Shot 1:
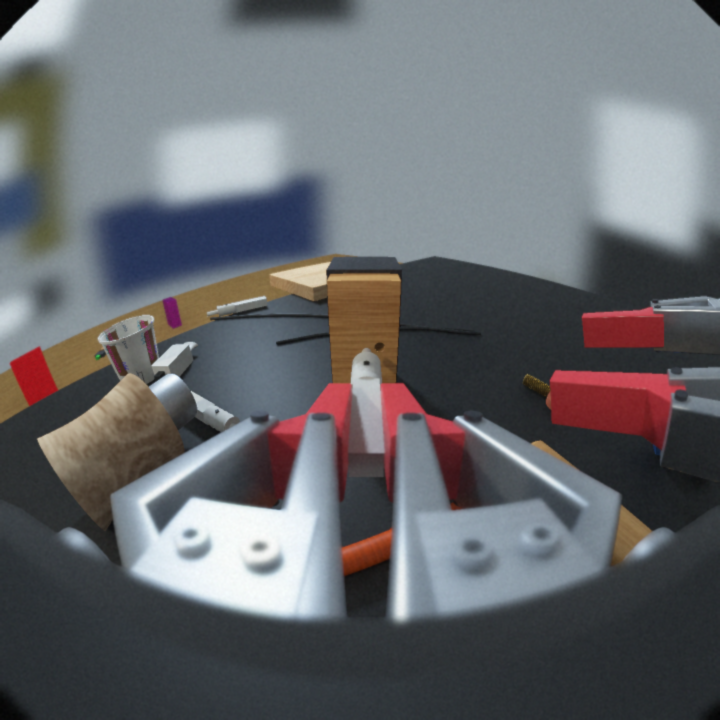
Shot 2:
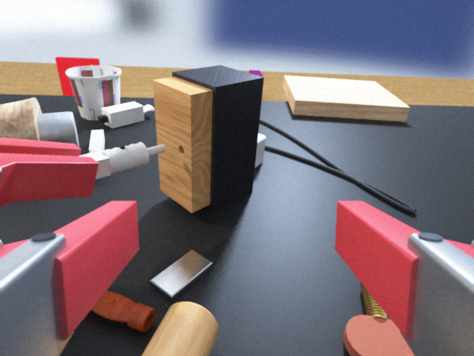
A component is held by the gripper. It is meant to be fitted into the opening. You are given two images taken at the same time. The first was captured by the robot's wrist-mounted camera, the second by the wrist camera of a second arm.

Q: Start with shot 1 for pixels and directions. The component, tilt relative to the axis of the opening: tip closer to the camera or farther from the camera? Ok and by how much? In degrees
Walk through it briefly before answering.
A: If it were straight, the component would be seen about 28° from end-on
It's seen about 24° from end-on
Its tail end leans 28 - 24 = 4° closer to the camera, so its tip points farther from the camera
Answer: 4° farther
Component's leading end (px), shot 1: (366, 352)
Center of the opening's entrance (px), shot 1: (379, 347)
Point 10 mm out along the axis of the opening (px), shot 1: (380, 355)
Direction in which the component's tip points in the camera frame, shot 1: [0.00, -0.44, 0.90]
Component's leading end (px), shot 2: (163, 148)
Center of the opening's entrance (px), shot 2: (181, 150)
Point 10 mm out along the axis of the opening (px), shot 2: (168, 154)
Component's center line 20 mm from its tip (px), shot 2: (135, 155)
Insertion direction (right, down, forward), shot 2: [0.70, -0.33, 0.63]
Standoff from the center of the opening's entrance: 8.1 mm
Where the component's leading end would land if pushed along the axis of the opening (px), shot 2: (174, 144)
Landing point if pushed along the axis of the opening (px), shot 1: (366, 345)
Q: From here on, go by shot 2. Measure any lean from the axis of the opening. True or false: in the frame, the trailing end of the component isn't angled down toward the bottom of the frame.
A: True
